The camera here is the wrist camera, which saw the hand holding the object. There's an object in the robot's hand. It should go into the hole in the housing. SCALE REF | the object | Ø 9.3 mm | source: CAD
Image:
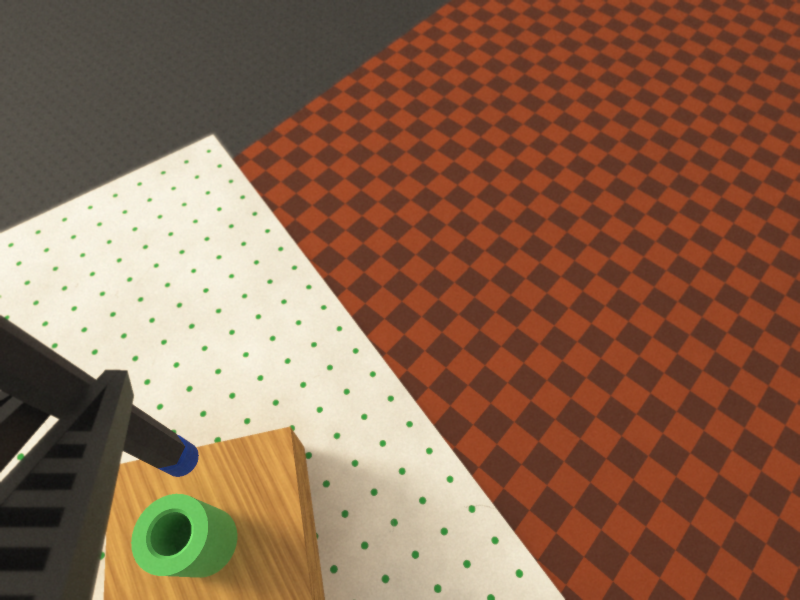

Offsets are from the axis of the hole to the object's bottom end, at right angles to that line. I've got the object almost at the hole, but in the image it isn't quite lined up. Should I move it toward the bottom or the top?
bottom

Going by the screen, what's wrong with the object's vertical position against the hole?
It's high

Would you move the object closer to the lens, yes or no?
No

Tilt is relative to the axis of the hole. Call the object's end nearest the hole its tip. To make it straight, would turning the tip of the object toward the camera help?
No
